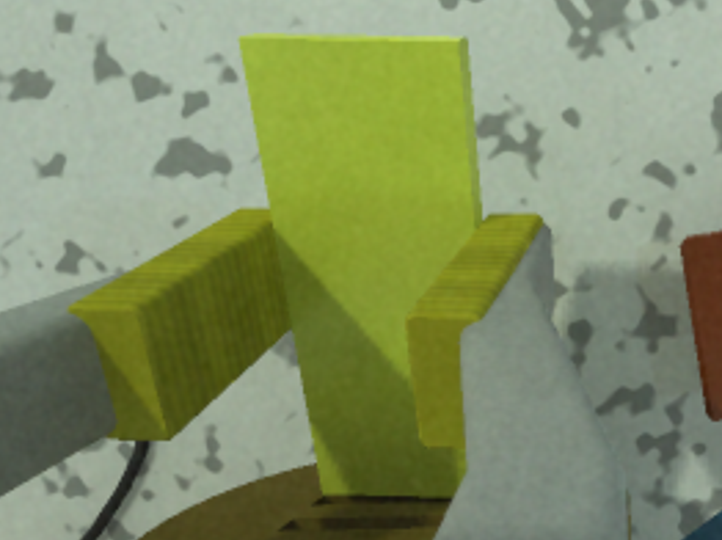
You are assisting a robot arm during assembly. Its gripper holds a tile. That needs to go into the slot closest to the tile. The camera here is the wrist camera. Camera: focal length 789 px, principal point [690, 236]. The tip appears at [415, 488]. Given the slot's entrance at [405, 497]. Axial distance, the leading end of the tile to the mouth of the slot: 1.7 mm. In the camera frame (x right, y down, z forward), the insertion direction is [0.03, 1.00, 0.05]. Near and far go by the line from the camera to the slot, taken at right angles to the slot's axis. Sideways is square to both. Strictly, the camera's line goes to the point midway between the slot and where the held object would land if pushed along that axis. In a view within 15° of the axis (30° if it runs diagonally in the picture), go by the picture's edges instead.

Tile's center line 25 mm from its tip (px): [399, 369]
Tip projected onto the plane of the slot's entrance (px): [415, 497]
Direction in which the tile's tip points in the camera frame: [-0.01, 0.94, 0.35]
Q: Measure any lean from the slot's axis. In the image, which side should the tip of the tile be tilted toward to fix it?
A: Left
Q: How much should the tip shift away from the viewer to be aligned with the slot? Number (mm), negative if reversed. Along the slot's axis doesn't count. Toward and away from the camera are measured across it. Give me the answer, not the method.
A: 0.9
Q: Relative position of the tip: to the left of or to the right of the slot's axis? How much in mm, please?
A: 1.8 mm right
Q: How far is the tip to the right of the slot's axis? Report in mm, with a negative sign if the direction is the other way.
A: 1.8
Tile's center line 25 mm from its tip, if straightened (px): [407, 353]
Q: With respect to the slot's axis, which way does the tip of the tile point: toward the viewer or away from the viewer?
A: Away
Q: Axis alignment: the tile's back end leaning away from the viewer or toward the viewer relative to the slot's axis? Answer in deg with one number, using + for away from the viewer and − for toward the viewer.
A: -17.7
